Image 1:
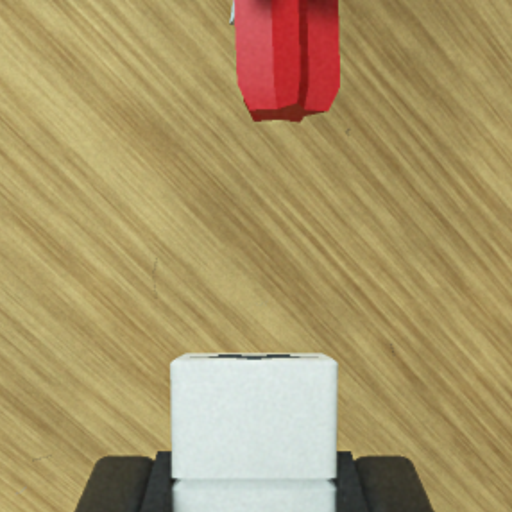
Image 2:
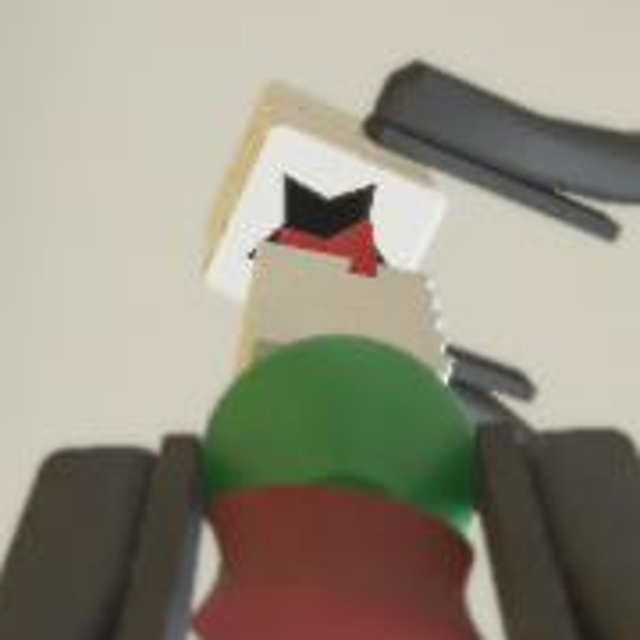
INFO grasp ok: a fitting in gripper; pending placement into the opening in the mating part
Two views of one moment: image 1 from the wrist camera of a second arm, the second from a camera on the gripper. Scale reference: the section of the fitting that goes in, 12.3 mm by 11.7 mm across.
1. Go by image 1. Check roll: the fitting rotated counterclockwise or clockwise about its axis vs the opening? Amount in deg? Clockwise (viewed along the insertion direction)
counterclockwise, 13°

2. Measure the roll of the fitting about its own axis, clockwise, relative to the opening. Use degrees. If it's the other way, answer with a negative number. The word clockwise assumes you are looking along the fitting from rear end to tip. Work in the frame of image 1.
-13

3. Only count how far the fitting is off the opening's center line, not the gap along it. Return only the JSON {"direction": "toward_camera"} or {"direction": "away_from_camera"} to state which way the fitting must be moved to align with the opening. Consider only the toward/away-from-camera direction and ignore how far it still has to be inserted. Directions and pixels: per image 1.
{"direction": "toward_camera"}

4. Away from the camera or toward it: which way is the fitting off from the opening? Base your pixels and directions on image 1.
away

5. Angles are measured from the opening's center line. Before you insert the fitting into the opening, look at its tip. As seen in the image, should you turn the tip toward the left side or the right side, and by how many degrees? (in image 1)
The left side, 2 degrees

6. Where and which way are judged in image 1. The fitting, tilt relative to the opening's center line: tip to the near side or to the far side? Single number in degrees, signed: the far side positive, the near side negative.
-1

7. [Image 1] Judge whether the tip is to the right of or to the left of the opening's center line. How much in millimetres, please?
right, 3.6 mm
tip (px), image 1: [285, 114]
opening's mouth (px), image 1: [254, 356]
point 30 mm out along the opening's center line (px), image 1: [254, 93]
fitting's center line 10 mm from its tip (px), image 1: [282, 24]
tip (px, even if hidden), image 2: [332, 272]
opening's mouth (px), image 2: [322, 241]
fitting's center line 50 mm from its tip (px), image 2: [341, 514]
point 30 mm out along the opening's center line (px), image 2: [337, 326]
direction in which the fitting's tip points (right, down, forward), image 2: [-0.04, -0.37, 0.93]
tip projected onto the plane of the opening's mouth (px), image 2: [319, 199]
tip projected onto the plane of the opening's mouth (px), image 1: [284, 355]
